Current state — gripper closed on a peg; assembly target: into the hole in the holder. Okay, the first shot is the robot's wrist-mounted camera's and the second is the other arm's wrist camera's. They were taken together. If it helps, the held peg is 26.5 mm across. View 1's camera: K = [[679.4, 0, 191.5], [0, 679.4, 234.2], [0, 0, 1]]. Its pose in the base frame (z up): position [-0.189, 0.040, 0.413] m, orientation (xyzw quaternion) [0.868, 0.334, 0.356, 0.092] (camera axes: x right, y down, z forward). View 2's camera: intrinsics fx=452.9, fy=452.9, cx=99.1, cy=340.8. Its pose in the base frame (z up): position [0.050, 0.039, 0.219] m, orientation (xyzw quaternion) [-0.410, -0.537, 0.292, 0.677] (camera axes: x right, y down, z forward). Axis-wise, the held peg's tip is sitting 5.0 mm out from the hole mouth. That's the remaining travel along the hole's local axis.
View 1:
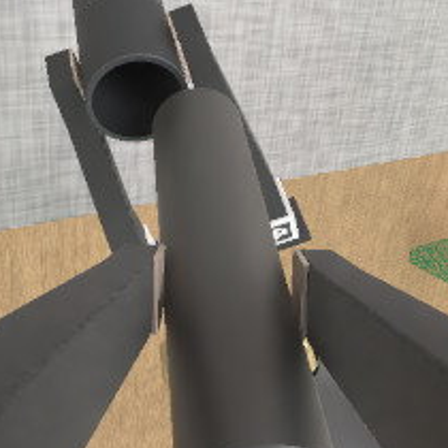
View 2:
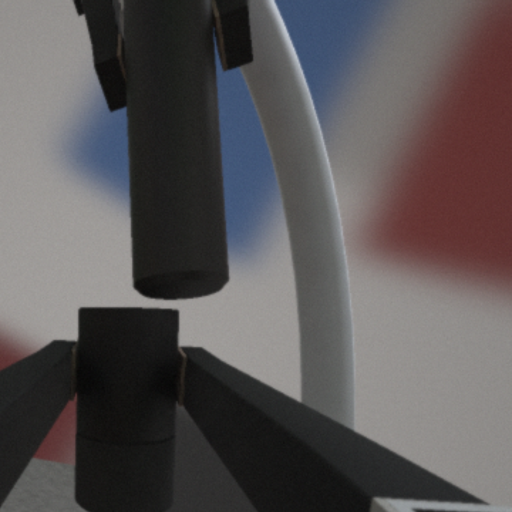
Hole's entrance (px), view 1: [137, 101]
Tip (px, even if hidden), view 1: [196, 125]
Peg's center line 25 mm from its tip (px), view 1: [204, 170]
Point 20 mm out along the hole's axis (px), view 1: [146, 143]
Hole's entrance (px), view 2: [128, 308]
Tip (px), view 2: [180, 290]
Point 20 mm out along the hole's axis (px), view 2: [130, 243]
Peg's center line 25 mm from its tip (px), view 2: [176, 205]
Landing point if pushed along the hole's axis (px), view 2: [180, 308]
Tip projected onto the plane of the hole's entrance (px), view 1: [193, 115]
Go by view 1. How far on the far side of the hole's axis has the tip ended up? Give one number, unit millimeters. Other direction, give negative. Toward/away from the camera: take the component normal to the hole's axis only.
10.2
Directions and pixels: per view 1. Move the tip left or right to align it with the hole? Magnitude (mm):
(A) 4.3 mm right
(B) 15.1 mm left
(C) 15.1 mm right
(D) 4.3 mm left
B
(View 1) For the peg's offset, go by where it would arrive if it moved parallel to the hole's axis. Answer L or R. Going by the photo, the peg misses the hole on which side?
R
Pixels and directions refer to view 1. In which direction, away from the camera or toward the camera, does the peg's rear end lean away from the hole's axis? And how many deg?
9° toward
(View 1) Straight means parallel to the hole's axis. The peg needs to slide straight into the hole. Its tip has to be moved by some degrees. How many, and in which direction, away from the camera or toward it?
9 degrees, toward the camera.
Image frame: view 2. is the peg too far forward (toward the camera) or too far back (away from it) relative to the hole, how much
too far forward, 10.4 mm
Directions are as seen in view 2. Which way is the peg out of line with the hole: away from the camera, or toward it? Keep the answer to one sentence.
It is out of line toward the camera.
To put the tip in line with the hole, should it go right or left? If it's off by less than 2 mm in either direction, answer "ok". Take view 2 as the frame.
Left
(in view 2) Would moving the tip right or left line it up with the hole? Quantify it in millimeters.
14.9 mm left
